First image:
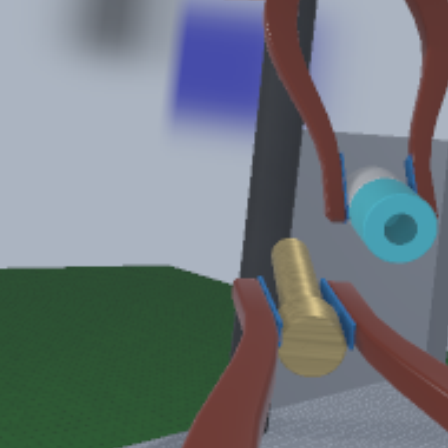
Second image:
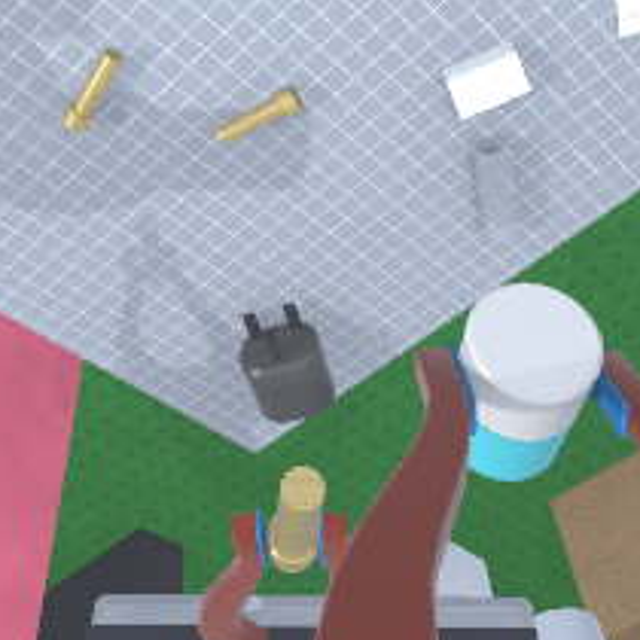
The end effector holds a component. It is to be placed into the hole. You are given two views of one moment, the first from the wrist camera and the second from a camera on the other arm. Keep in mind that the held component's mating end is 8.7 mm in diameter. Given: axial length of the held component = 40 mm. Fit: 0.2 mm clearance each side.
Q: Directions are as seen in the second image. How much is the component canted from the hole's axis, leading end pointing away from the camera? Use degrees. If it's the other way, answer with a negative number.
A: -2
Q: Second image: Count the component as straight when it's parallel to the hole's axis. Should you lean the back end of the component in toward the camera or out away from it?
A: toward
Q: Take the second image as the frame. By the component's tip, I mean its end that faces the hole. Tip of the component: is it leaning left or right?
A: Right.
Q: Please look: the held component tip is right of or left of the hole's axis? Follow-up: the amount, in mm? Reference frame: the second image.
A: 33.0 mm left
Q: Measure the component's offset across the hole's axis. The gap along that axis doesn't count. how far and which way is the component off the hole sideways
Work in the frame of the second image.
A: 33.0 mm left
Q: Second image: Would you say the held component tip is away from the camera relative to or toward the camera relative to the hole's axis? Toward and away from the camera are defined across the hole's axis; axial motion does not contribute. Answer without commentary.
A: Toward
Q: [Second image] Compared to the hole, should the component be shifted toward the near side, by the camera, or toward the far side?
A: Toward the far side, 9.7 mm.
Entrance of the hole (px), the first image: (400, 229)
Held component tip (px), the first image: (290, 255)
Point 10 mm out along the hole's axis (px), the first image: (412, 242)
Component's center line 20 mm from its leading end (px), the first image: (299, 295)
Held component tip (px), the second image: (302, 488)
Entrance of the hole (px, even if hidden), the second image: (501, 424)
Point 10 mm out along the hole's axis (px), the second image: (492, 447)
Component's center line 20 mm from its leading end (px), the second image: (297, 518)
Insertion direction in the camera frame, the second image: [0.00, -0.65, -0.76]
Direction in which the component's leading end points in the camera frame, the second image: [0.06, -0.62, -0.78]
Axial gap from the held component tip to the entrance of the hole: 27.4 mm
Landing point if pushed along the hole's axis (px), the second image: (302, 430)
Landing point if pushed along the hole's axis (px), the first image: (274, 217)
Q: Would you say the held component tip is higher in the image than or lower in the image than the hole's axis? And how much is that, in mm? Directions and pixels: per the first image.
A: 2.7 mm higher
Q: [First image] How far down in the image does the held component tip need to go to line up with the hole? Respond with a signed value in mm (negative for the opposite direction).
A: 2.7
